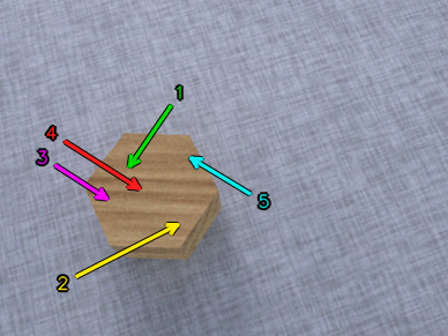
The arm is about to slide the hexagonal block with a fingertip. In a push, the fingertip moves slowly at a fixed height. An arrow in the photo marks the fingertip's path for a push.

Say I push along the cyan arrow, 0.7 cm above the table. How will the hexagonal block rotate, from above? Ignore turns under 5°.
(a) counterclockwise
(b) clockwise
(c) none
a
